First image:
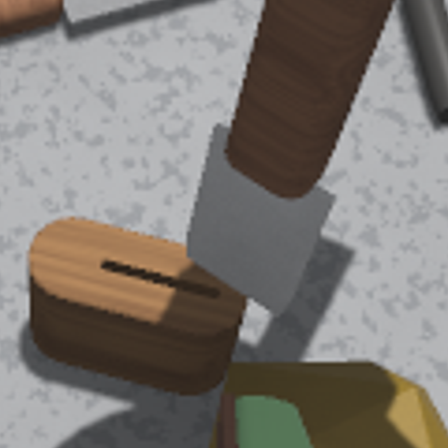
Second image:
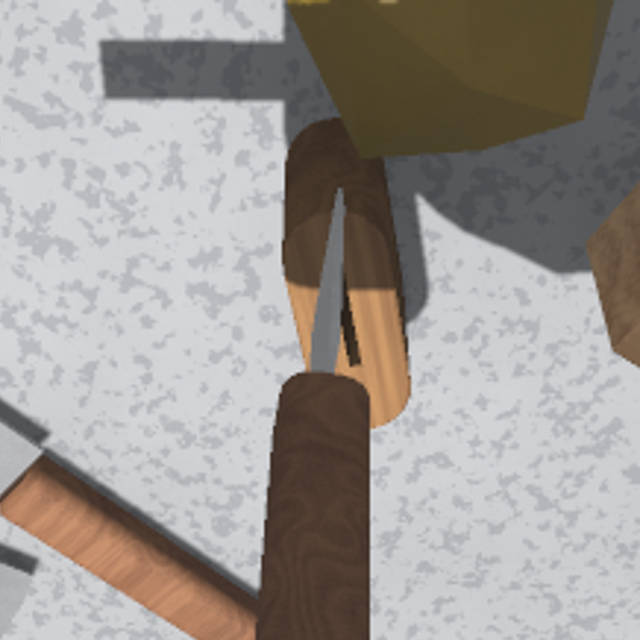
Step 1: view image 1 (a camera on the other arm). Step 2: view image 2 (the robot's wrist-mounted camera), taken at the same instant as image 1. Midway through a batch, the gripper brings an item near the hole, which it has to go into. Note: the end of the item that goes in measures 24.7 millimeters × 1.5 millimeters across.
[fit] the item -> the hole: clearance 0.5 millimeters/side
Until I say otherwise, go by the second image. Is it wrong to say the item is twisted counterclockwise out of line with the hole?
Yes
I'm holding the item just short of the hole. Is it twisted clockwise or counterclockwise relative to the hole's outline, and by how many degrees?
Clockwise, 20 degrees.
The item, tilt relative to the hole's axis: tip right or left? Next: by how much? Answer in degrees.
Right, 1 deg
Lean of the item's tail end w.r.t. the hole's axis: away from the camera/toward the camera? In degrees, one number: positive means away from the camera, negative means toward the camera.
-1
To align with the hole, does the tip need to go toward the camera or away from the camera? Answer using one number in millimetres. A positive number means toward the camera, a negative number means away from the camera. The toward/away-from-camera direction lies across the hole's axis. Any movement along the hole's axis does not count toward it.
-14.8
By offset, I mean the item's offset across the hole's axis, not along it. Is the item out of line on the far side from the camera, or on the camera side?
On the camera side, 14.8 mm.
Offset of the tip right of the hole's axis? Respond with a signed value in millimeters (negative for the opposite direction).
-2.8
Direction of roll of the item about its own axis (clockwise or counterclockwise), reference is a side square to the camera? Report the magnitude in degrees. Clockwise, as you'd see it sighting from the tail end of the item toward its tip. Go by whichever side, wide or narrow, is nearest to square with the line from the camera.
Clockwise, 7 deg
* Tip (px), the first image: [232, 285]
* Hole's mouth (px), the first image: [160, 279]
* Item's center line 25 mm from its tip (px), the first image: [252, 227]
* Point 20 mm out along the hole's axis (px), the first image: [167, 234]
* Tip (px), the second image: [328, 250]
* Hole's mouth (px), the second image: [344, 308]
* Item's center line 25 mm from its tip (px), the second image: [324, 328]
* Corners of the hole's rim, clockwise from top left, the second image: [325, 247], [338, 244], [362, 364], [349, 366]
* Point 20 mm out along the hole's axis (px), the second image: [345, 371]
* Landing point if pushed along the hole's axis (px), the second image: [328, 235]
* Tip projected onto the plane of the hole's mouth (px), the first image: [229, 295]
